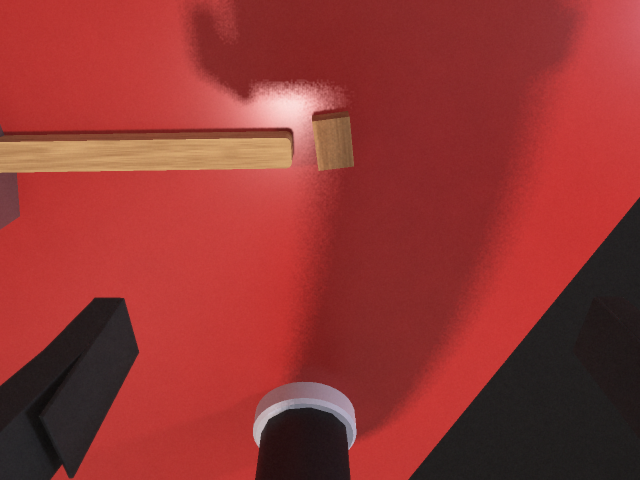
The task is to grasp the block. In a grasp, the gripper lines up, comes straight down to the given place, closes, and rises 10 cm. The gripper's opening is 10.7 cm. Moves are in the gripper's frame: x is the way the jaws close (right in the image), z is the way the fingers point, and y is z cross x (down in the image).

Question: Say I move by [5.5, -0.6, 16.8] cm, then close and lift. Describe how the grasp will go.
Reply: A finger hits the block on the way in.

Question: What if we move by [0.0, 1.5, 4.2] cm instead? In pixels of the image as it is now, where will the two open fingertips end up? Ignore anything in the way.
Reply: [189, 277] and [500, 277]

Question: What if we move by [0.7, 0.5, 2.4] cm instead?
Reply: [190, 285] and [553, 284]

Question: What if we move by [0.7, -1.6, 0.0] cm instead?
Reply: [148, 270] and [634, 269]
